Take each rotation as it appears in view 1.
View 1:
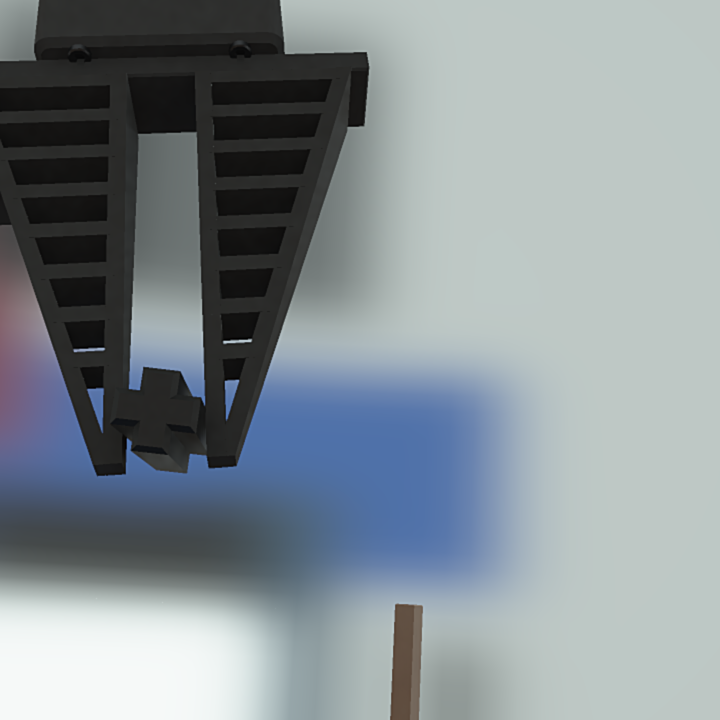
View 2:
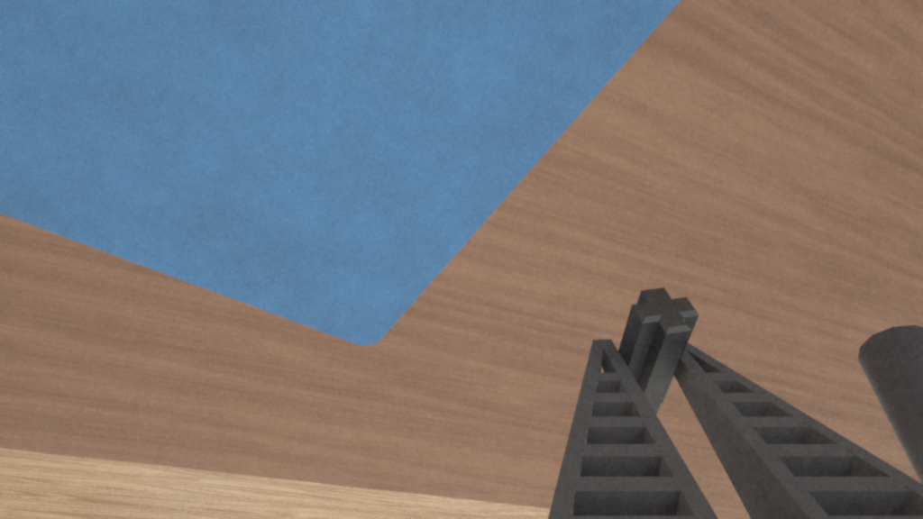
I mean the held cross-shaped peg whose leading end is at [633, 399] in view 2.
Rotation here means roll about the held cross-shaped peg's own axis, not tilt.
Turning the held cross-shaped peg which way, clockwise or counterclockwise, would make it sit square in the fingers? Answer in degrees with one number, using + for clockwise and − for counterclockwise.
-10
